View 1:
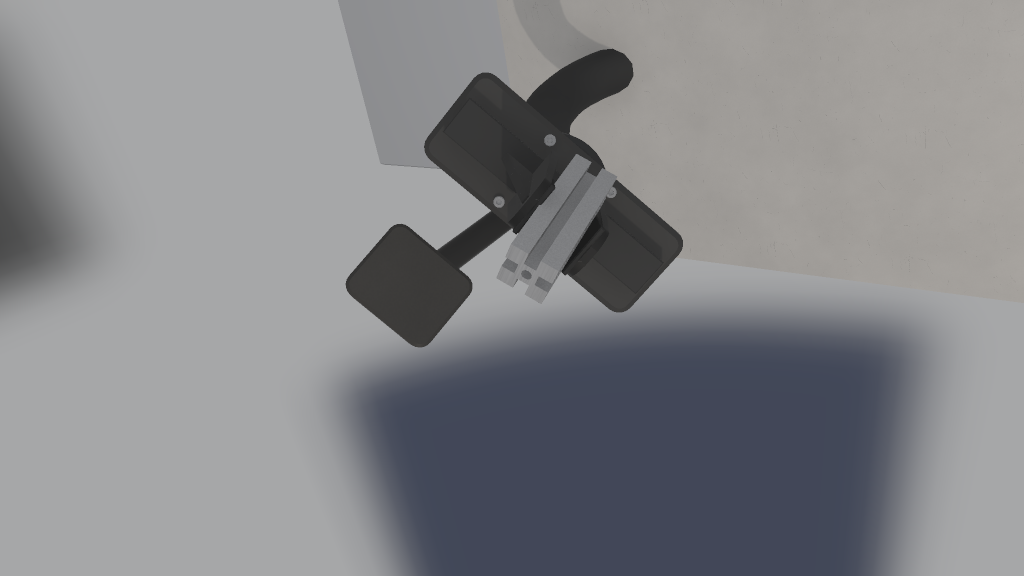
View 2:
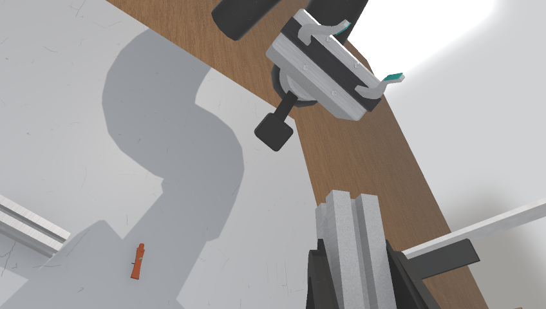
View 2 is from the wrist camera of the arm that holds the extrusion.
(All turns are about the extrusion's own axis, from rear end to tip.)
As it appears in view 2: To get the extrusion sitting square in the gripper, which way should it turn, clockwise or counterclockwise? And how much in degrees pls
Counterclockwise, 14°
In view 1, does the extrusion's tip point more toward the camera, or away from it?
Toward
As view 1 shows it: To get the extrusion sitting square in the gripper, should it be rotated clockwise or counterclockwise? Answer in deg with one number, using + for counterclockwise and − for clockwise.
-14
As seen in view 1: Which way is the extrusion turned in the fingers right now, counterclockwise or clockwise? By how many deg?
Counterclockwise, 14°
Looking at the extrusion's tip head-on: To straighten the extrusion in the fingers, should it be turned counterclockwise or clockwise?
Clockwise
